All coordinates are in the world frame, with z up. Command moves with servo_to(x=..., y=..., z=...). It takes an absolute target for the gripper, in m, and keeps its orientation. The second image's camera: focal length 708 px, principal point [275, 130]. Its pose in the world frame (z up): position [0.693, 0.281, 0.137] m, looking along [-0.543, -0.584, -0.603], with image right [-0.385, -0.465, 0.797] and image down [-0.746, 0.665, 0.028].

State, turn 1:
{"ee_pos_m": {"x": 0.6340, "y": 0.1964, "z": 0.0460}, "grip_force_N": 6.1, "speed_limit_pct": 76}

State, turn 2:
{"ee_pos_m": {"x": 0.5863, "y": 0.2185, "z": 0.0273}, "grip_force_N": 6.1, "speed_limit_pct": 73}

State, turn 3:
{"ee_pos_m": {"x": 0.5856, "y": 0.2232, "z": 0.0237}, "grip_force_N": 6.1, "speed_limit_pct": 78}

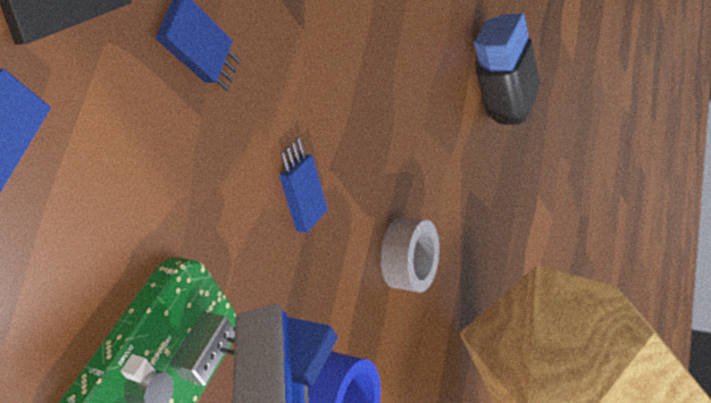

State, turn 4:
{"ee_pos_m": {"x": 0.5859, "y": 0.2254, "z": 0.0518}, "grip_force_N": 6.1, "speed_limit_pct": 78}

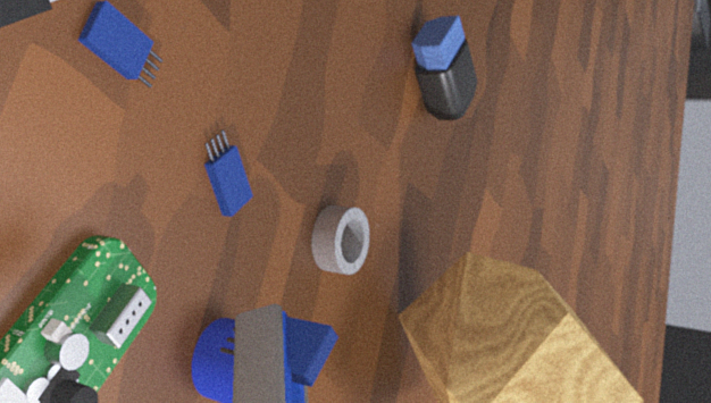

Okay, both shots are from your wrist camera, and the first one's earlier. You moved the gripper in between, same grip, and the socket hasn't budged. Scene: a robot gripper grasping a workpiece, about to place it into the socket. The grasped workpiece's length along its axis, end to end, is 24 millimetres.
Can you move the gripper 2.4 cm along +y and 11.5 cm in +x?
servo_to(x=0.7009, y=0.2494, z=0.0518)
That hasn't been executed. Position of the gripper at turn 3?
{"x": 0.5856, "y": 0.2232, "z": 0.0237}
